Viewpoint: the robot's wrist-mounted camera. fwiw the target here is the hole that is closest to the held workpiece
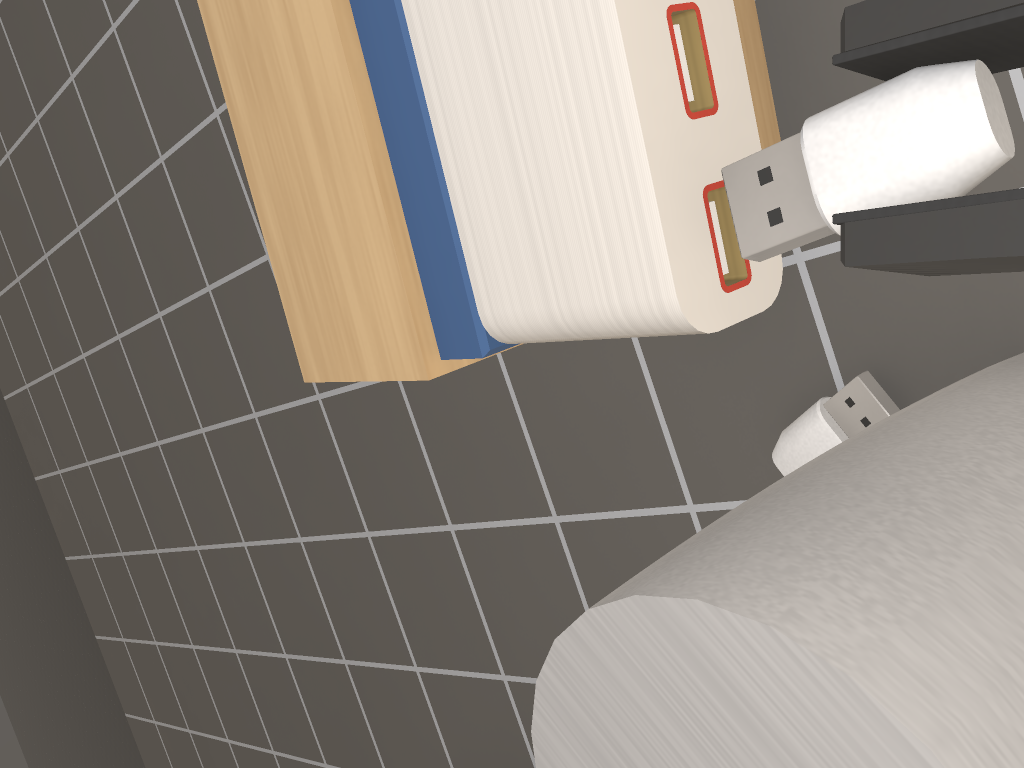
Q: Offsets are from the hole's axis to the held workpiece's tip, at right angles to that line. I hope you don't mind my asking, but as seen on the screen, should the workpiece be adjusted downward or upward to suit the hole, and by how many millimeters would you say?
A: Downward, 2.3 mm

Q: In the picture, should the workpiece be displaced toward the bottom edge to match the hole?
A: Yes

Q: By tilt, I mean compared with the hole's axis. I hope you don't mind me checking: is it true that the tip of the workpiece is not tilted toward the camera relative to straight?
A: No

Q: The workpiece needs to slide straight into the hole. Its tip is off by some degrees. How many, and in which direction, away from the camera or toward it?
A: 10 degrees, toward the camera.

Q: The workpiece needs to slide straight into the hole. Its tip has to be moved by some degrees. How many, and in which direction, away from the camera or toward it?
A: 10 degrees, away from the camera.

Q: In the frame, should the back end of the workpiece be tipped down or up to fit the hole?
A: down

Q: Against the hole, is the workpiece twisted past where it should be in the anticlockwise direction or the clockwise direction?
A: clockwise

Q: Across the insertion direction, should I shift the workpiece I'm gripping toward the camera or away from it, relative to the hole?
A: I should shift it away from the camera.

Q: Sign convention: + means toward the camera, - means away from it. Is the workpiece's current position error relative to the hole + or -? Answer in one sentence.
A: The error is +.
